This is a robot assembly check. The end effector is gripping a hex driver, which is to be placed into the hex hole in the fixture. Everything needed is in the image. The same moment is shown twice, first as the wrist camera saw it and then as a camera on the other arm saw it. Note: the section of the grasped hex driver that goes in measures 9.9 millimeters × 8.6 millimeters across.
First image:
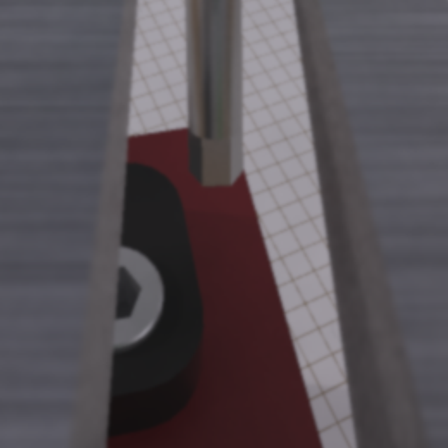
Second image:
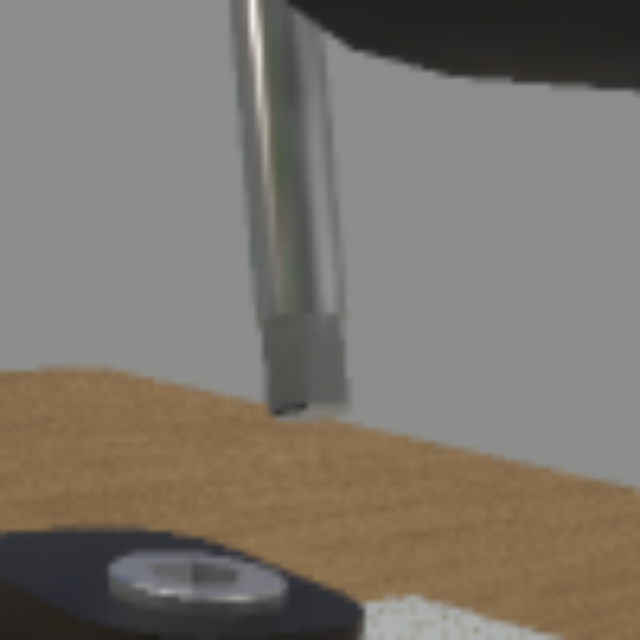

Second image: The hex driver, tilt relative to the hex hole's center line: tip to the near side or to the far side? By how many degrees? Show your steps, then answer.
If it were straight, the hex driver would be seen about 81° from end-on
It's seen about 99° from end-on
Its upper end leans 99 - 81 = 18° to the far side, so its tip points to the near side
Final answer: near side, 18°
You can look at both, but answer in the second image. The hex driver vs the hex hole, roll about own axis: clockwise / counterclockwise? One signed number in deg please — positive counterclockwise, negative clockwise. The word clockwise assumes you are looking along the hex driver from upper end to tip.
-11
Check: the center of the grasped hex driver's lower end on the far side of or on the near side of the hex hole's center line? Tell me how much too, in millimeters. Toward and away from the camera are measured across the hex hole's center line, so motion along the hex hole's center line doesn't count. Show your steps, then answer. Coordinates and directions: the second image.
The second image: tip at (309, 415), hex hole at (197, 573)
The first image: tip at (216, 173), hex hole at (112, 293)
Let g be the gap along the axis, d the offset away from the second image's camera, and s the offset to the right in the second image
s ≈ 9.7 mm
In the second image it looks 18.0 mm out along the axis: 0.97 g + 0.23 d - 0.01 s = 18.0
In the first image it looks 16.4 mm out along the axis: 0.47 g + 0.71 d - 0.52 s = 16.4
Solving: g = 13.6 mm, d = 21.2 mm
Final answer: far side, 21.2 mm
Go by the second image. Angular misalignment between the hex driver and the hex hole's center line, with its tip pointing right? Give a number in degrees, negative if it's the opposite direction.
11
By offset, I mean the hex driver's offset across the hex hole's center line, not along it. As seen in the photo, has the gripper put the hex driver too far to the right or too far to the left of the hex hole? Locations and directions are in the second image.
It has put it too far to the right.
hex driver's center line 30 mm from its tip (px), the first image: (213, 20)
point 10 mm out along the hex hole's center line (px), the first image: (109, 262)
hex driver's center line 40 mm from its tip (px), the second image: (279, 51)
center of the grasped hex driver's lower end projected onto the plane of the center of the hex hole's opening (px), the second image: (295, 537)
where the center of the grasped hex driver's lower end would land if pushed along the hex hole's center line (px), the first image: (214, 217)
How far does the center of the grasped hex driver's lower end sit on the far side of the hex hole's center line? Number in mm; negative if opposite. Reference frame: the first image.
13.8
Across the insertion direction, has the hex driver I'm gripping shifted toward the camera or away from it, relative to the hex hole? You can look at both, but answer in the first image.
It has shifted away from the camera.
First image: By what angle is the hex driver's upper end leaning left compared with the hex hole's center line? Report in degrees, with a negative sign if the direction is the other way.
1
